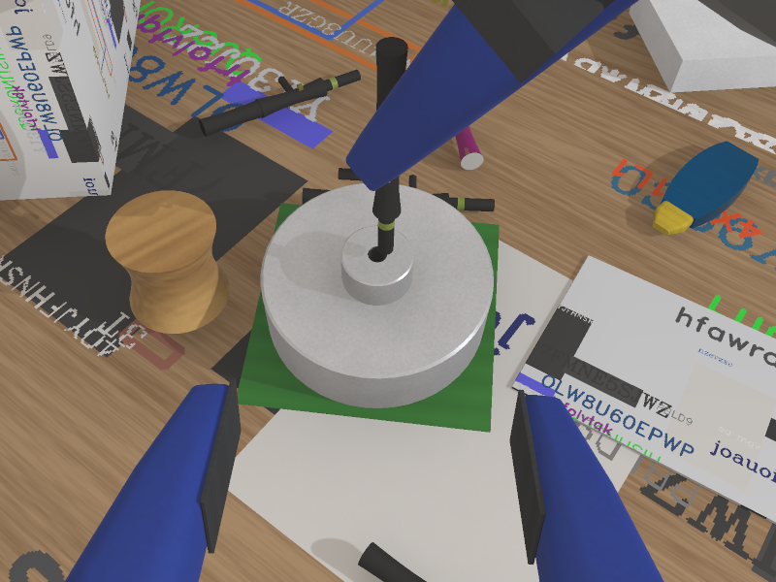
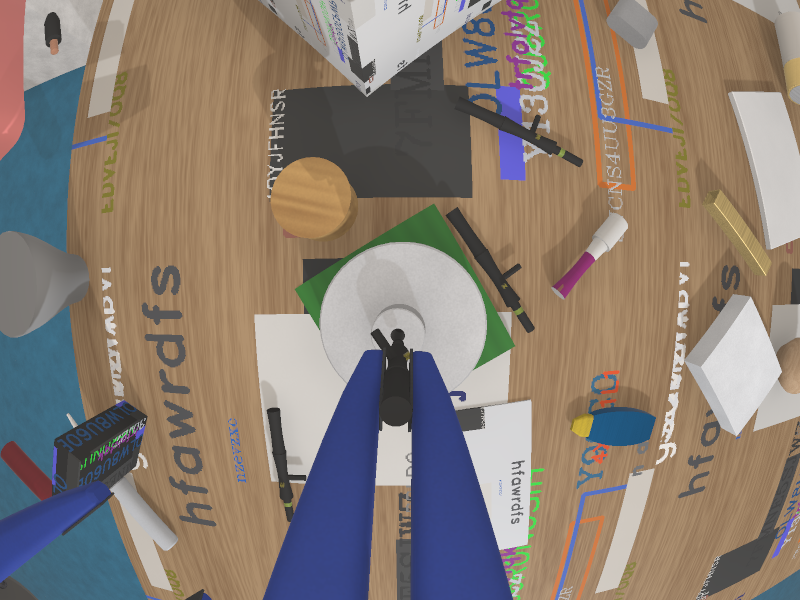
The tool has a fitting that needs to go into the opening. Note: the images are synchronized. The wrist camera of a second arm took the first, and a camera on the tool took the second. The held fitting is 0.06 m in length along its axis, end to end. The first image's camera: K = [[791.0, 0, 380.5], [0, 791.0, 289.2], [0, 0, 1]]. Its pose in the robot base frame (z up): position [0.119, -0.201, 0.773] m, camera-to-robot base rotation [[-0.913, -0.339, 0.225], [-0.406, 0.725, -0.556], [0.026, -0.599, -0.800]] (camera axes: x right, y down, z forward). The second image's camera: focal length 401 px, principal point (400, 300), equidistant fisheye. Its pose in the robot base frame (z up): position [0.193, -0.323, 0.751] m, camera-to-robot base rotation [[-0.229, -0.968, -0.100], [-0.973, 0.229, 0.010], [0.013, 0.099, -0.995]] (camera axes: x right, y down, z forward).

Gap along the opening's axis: 3.8 mm
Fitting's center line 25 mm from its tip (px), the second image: (397, 364)
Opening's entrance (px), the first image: (377, 254)
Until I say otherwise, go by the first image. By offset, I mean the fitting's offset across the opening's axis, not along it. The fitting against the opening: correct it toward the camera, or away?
away
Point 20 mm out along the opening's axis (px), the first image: (378, 205)
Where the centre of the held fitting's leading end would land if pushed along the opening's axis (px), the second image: (398, 341)
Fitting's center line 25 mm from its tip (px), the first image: (387, 178)
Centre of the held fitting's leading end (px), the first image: (385, 249)
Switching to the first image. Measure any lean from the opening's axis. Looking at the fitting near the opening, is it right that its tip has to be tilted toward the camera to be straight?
No
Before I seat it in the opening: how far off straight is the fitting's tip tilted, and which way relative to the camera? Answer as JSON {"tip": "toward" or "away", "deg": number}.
{"tip": "toward", "deg": 4}
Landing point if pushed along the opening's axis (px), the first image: (385, 257)
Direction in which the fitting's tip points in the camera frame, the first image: [-0.02, 0.59, 0.81]
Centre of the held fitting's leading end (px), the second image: (398, 344)
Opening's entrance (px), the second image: (397, 335)
